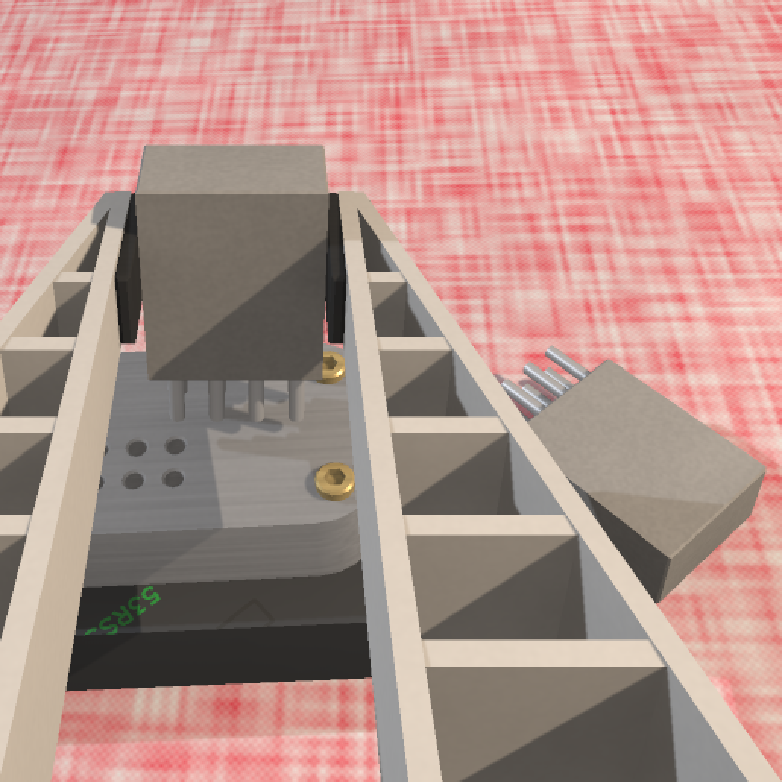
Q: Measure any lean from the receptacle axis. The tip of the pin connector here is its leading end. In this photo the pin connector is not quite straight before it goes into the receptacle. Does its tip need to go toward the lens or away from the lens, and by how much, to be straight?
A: Away from the lens, 7°

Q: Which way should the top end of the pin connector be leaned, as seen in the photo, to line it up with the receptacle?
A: Left

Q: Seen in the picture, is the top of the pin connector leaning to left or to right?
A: right

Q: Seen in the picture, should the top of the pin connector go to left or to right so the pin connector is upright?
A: left

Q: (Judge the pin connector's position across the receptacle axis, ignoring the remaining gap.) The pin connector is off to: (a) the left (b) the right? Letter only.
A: b

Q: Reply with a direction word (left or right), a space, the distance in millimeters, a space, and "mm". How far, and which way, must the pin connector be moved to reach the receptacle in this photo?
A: left 16.8 mm

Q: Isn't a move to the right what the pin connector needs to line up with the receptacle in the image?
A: No

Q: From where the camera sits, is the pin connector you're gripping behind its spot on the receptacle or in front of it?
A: Behind

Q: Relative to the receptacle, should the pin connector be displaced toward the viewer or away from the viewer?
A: Toward the viewer
